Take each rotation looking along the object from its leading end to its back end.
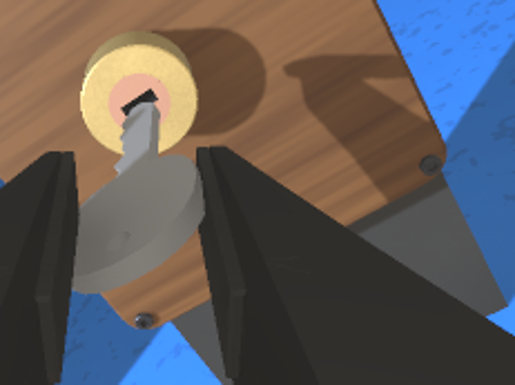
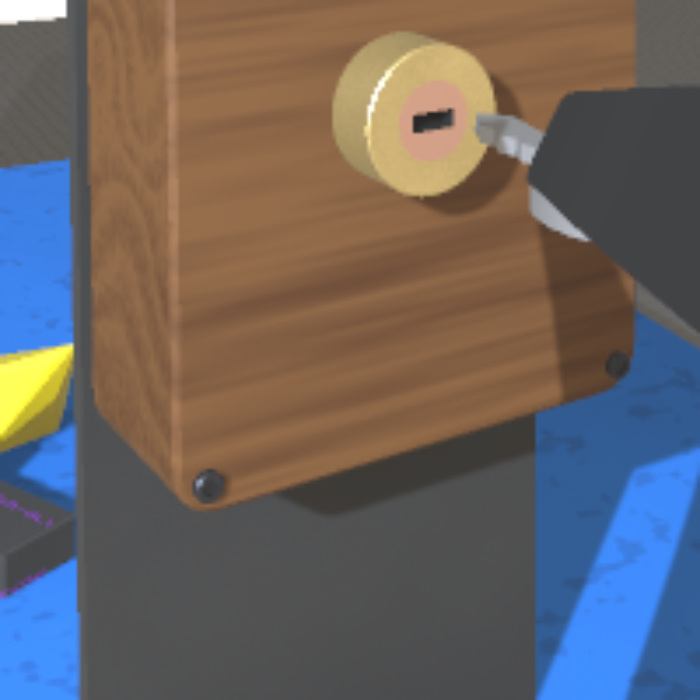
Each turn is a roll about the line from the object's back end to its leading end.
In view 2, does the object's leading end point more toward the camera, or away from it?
Away
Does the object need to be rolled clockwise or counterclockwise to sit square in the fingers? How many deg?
31 degrees counterclockwise
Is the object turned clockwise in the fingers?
Yes
